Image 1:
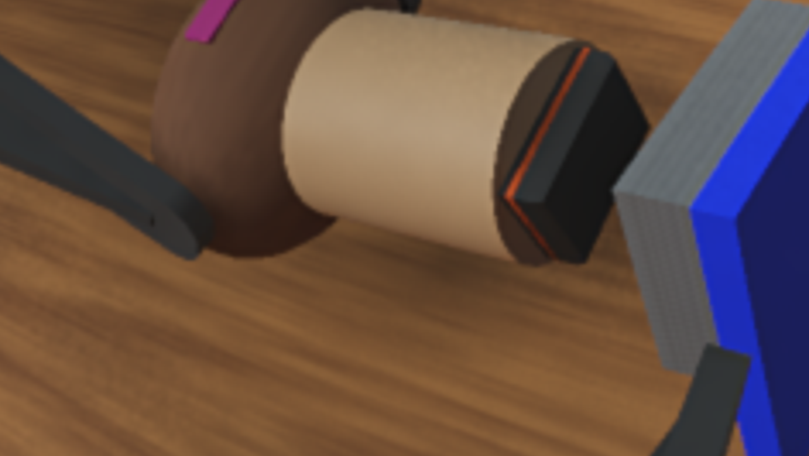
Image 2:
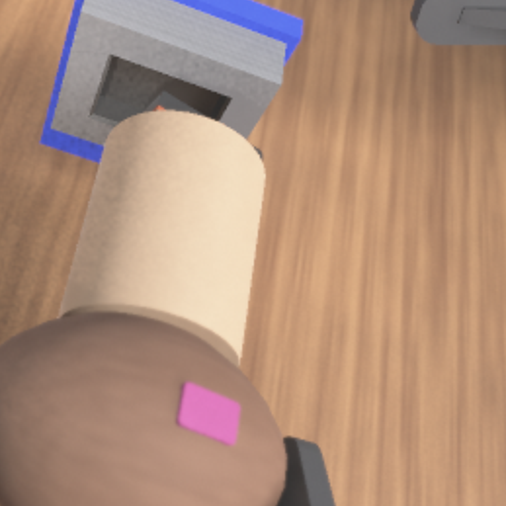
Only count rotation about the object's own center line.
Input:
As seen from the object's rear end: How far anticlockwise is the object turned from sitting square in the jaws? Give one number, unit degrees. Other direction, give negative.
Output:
-15.6

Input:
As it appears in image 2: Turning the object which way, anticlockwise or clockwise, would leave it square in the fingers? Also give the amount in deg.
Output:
Anticlockwise, 15.6°

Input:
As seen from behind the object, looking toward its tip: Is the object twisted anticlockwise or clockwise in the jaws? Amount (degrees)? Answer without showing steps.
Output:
Clockwise, 15.6°
